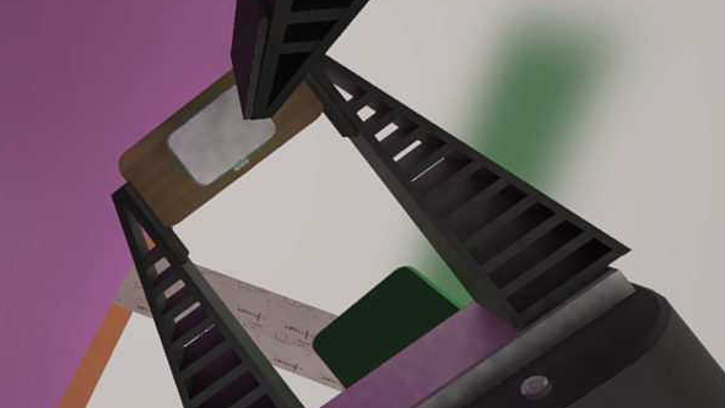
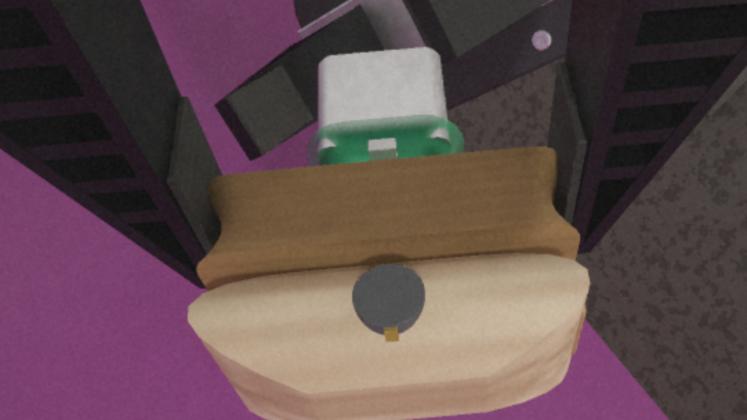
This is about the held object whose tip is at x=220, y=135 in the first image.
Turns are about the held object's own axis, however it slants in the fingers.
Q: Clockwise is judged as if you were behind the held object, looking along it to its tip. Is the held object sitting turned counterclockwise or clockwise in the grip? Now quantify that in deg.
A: 0 degrees

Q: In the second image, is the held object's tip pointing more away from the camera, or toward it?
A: Away

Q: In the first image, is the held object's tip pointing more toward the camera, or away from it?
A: Toward

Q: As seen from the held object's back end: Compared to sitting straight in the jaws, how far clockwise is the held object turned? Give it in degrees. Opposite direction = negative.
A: 0

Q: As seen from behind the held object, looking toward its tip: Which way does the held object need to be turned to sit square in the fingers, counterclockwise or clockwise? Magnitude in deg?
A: 0 degrees
